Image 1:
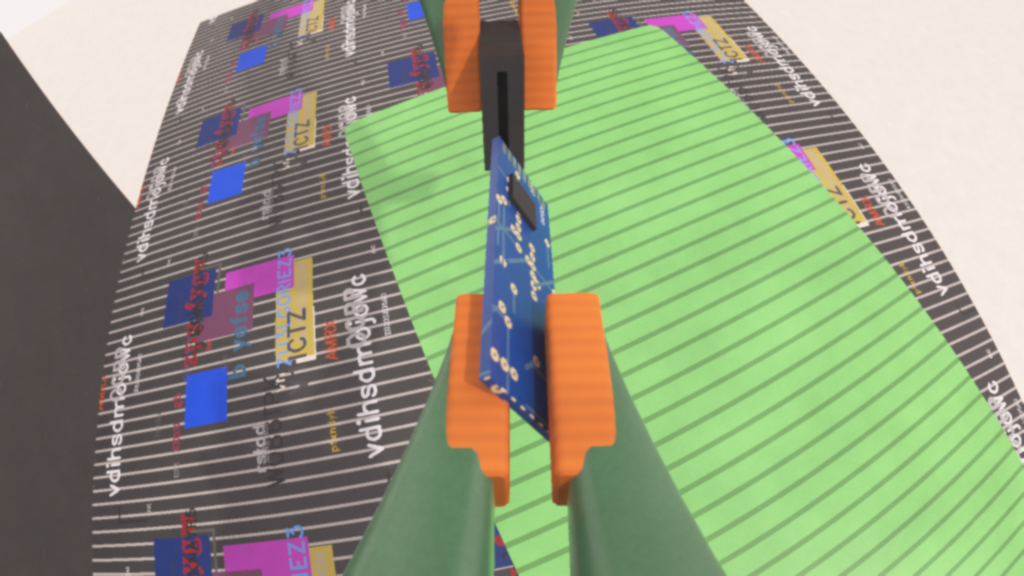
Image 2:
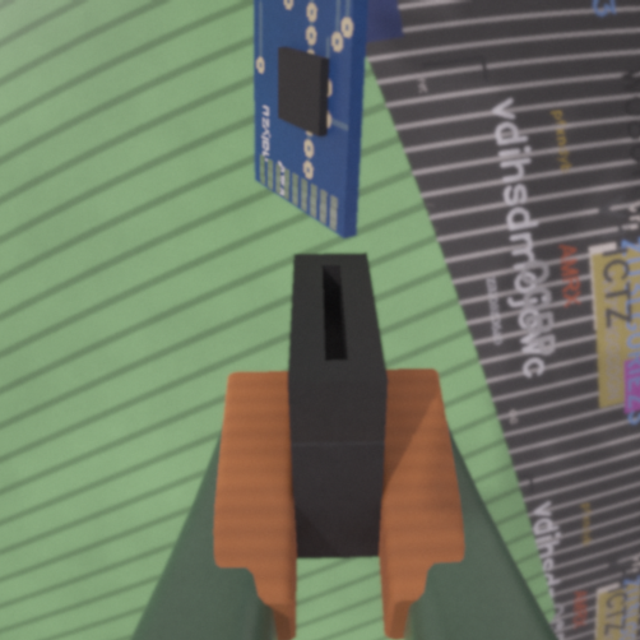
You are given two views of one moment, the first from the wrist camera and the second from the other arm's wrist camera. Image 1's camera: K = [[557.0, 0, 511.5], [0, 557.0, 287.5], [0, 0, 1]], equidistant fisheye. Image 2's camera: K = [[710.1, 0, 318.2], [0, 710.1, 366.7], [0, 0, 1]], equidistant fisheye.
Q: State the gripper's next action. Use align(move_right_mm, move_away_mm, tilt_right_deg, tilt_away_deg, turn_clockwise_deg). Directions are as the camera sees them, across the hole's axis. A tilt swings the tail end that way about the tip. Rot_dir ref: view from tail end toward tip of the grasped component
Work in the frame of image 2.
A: align(3.3, -9.6, -2, 1, 30)
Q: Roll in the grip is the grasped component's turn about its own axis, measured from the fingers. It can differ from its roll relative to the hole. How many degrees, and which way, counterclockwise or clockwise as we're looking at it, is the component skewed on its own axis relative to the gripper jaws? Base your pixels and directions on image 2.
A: 30 degrees counterclockwise
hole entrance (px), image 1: (503, 116)
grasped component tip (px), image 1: (521, 173)
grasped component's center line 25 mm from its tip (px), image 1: (523, 250)
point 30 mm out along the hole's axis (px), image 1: (508, 199)
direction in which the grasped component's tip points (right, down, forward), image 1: [0.00, -0.70, 0.71]
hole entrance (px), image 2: (333, 306)
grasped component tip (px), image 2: (300, 206)
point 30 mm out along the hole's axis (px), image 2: (330, 14)
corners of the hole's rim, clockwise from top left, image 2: (322, 265), (340, 264), (348, 360), (325, 360)
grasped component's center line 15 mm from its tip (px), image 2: (303, 75)
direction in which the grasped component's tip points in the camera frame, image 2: [-0.02, 0.83, 0.56]
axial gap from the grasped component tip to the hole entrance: 0.008 m
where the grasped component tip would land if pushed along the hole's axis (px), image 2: (302, 268)
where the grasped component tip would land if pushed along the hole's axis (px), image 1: (519, 153)
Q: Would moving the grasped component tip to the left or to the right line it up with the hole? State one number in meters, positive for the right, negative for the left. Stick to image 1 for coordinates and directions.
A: -0.003
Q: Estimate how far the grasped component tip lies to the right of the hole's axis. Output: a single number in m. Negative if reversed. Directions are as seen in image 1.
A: 0.003
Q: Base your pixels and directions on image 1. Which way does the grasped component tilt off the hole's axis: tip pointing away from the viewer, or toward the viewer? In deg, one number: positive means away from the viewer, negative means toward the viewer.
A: 1
